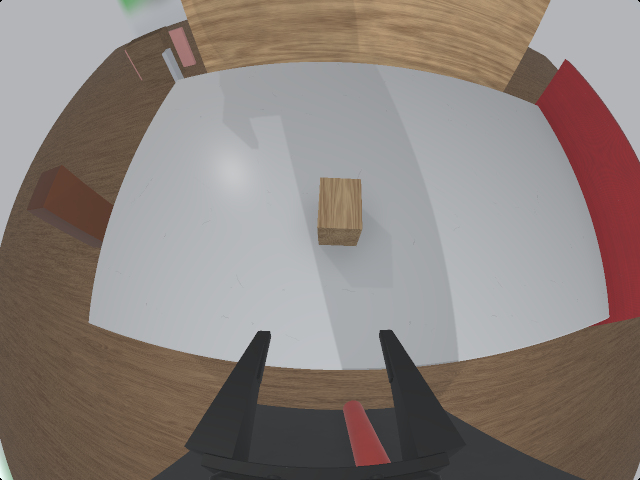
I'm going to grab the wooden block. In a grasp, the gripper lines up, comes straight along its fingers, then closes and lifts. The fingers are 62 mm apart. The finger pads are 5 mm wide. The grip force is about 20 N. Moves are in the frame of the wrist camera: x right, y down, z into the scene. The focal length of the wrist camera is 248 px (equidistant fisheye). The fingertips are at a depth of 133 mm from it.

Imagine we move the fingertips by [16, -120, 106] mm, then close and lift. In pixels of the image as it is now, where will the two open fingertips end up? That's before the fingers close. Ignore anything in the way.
[307, 173] and [369, 173]

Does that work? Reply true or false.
false
